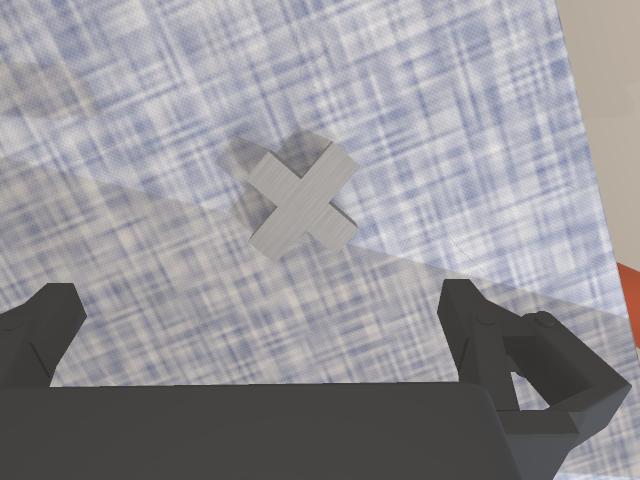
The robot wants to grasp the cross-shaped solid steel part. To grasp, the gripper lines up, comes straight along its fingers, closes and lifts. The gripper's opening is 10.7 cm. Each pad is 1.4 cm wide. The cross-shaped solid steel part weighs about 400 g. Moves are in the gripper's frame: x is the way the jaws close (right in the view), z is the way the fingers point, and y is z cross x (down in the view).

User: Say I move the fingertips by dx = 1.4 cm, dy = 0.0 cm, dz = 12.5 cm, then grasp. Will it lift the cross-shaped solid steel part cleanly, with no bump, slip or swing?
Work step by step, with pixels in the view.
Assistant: Open fingertips: [210, 141] and [409, 140]
Their height above the table: 2.9 cm
Way in: clear.
Between the pads: nothing. They close 0.7 cm short of it.
Answer: No

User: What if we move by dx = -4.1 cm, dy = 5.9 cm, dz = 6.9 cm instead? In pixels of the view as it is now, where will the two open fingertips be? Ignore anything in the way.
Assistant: [95, 296] and [308, 294]

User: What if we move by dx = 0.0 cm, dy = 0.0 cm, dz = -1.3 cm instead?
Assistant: [59, 332] and [450, 327]

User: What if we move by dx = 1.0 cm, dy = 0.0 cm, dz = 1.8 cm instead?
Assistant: [134, 264] and [457, 261]

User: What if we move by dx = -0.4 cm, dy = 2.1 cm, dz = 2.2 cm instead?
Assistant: [113, 302] and [404, 299]

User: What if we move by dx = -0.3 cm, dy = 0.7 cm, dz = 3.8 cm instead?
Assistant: [123, 246] and [405, 244]

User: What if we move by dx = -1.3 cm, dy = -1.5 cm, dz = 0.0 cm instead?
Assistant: [14, 260] and [400, 257]
